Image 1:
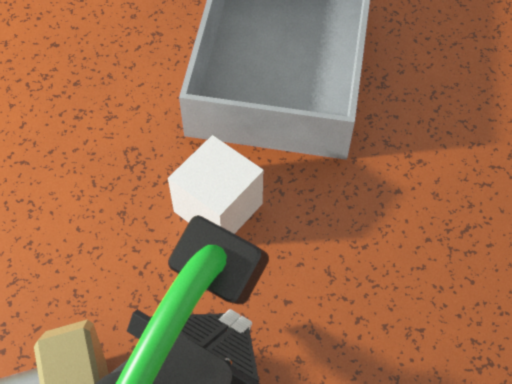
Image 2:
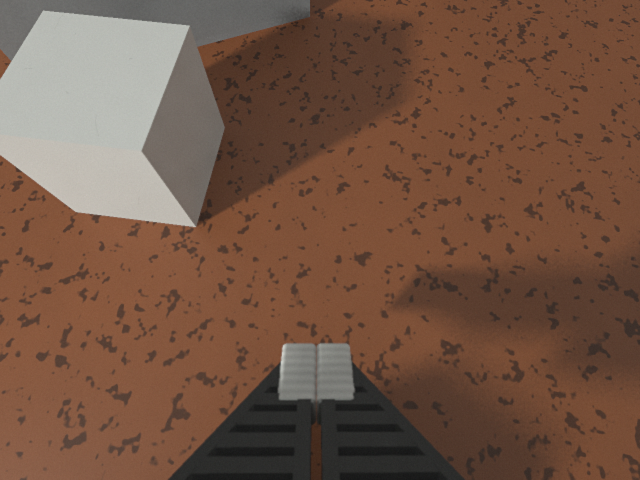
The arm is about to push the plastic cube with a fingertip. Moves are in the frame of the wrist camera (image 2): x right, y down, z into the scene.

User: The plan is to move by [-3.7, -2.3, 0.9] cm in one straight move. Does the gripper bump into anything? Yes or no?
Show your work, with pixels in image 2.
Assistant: Path of the gripper's tip: [316, 355] to [187, 264]
Height above the table: 2.1 cm to 2.1 cm
Nothing is in the way.
Answer: No
